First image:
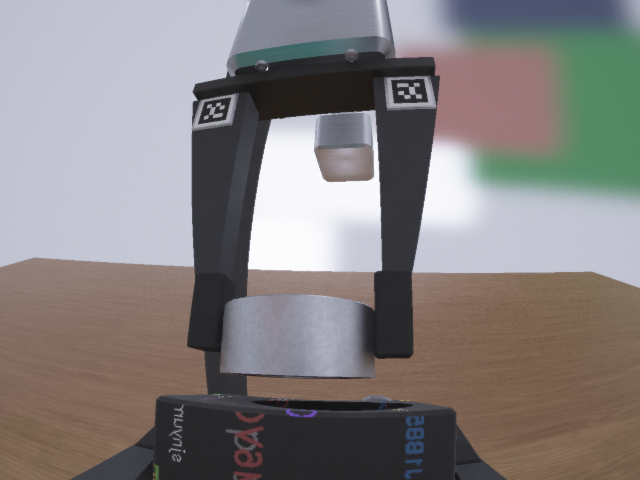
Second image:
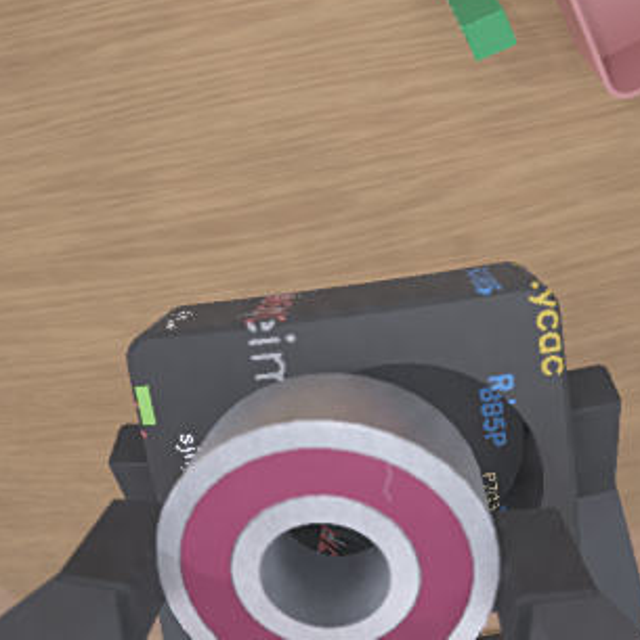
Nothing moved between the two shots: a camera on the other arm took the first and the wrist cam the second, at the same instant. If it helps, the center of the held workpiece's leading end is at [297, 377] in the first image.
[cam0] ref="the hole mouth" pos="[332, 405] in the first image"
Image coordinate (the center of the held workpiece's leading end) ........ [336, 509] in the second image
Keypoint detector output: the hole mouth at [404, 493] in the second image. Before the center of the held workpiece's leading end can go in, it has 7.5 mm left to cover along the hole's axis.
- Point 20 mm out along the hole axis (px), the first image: [334, 334]
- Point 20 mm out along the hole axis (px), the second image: [408, 558]
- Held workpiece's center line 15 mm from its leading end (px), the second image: [327, 561]
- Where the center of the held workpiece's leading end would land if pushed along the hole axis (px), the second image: [339, 488]
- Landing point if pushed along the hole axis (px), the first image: [296, 403]

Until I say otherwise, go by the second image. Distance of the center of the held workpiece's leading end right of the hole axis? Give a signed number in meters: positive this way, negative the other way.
-0.0103

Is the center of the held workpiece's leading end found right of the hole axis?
No

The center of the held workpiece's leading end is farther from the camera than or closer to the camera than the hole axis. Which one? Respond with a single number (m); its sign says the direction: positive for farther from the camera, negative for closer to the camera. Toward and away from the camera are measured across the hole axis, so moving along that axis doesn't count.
-0.0006
